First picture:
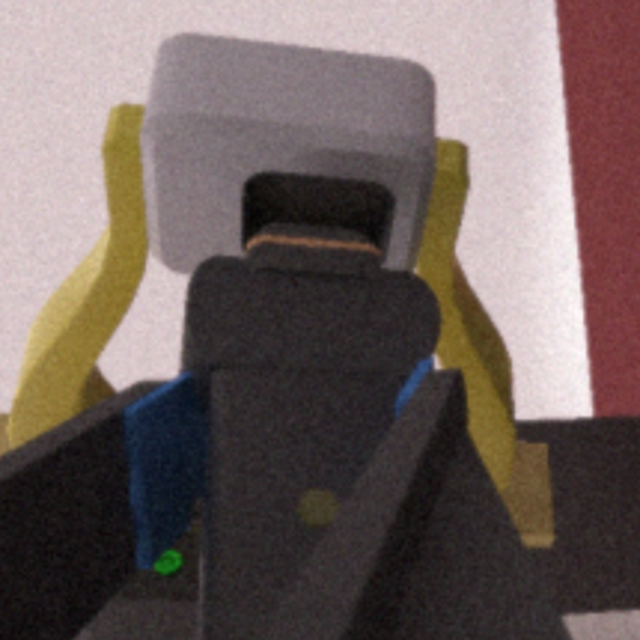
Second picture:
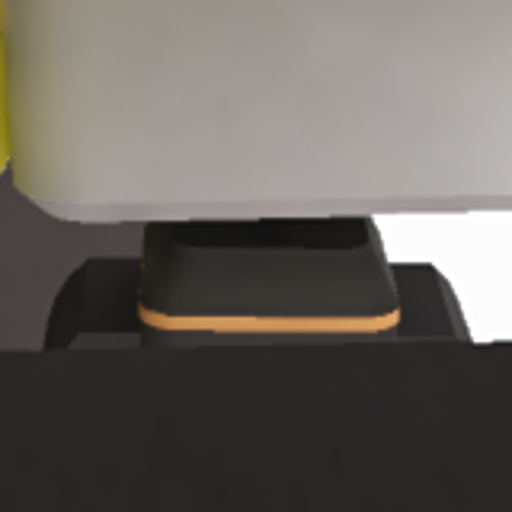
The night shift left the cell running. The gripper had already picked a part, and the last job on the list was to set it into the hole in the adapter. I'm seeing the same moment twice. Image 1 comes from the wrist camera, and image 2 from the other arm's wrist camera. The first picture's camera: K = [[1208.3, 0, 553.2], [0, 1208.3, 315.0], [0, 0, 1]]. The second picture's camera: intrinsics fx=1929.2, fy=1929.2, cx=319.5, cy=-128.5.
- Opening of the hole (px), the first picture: [317, 225]
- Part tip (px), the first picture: [308, 256]
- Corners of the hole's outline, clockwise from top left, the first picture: [250, 173], [391, 188], [377, 271], [248, 259]
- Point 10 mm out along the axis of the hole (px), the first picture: [313, 283]
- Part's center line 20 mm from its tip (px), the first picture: [309, 382]
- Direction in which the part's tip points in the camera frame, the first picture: [-0.12, -0.82, 0.56]
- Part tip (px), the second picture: [268, 212]
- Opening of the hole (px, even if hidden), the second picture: [253, 145]
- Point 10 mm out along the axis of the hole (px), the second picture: [258, 283]
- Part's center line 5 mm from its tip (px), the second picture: [265, 281]
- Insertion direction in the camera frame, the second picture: [-0.03, -0.98, -0.18]
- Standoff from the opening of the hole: 4.3 mm
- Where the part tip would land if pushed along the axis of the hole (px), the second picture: [266, 151]
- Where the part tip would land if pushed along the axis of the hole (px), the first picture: [310, 231]
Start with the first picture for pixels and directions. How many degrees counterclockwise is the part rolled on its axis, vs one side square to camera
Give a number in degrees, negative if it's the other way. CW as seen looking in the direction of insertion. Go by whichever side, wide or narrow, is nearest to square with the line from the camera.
-8
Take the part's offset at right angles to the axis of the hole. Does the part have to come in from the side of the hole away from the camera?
Yes
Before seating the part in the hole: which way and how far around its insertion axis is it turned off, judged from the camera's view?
clockwise 4°
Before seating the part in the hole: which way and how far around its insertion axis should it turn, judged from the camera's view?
counterclockwise 4°
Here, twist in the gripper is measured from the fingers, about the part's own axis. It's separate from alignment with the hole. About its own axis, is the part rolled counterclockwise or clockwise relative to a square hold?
Clockwise
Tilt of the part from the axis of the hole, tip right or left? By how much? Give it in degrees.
4° left
